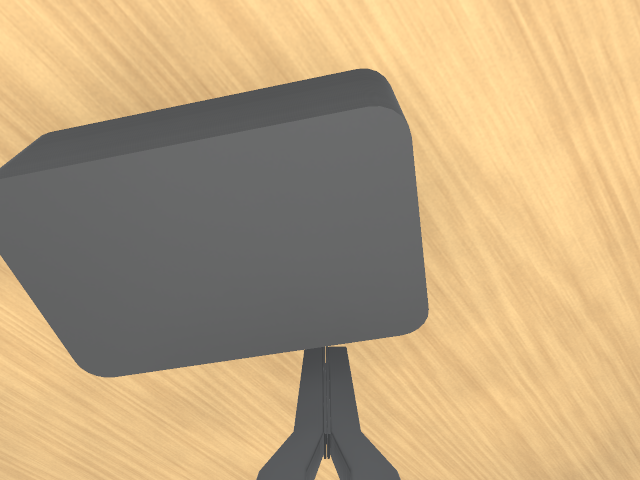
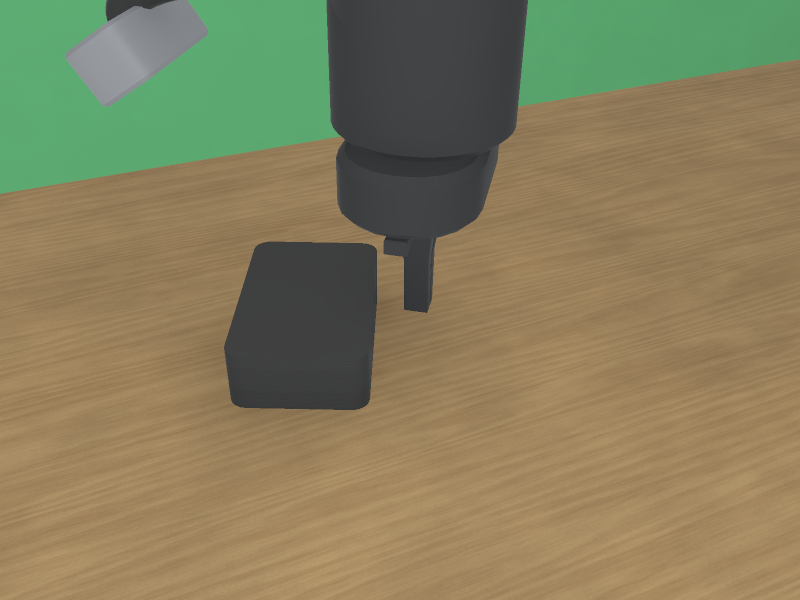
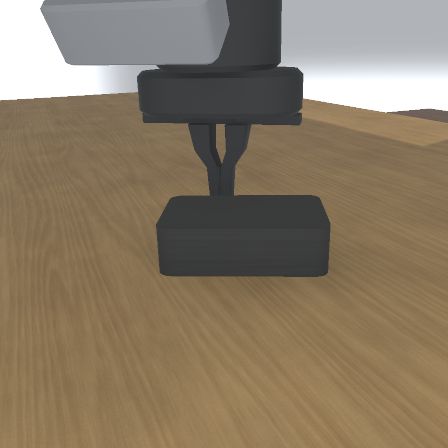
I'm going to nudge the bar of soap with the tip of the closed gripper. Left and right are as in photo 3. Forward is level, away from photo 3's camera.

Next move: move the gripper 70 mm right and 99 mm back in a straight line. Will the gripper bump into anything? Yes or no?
Yes
